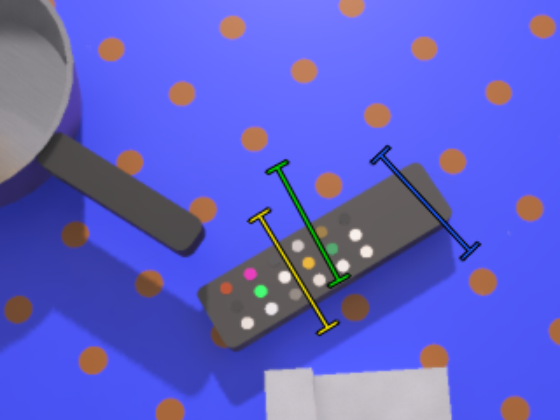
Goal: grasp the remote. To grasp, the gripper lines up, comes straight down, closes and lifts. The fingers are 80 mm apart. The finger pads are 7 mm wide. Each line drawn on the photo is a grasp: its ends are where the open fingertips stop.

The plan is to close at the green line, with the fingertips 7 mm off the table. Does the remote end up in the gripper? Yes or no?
No
